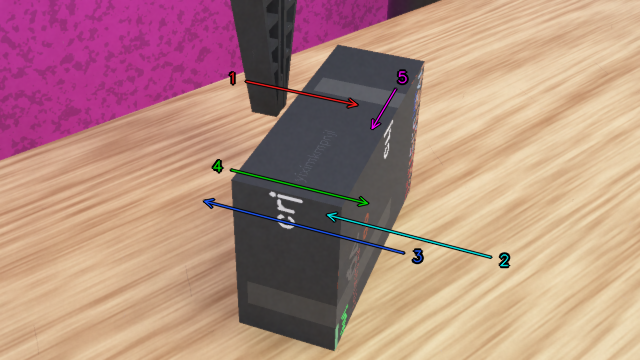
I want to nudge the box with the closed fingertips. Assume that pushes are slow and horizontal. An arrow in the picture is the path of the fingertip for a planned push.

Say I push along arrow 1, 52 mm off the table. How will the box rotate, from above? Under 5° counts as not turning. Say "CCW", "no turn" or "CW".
CW
